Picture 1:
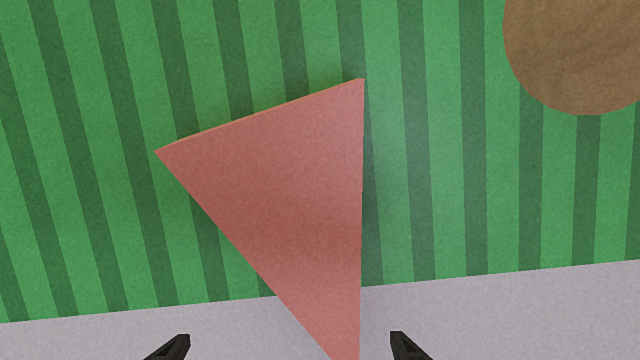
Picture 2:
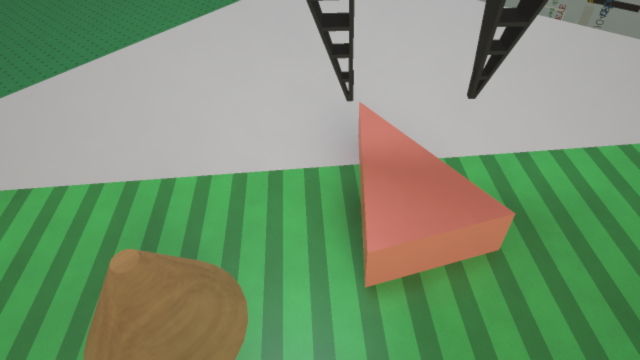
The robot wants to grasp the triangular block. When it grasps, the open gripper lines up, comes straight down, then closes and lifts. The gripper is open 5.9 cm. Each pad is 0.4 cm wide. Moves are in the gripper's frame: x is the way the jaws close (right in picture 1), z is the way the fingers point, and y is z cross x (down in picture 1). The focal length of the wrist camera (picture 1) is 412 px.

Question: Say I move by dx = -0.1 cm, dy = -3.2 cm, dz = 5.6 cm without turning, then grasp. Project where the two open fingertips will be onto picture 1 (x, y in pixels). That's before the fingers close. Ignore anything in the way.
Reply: [223, 186] and [367, 184]

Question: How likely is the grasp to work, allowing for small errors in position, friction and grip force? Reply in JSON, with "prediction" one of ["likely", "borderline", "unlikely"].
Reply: {"prediction": "unlikely"}

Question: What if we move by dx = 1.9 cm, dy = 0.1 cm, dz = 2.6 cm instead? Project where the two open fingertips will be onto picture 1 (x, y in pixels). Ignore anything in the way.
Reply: [266, 296] and [431, 293]

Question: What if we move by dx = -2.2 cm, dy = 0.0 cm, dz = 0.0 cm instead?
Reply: [116, 340] and [315, 337]

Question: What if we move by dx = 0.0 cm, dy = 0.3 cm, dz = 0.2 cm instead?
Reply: [193, 345] and [388, 343]

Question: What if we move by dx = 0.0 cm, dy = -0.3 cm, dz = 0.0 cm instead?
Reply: [189, 331] and [390, 328]

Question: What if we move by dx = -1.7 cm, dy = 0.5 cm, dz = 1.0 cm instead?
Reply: [147, 336] and [331, 333]
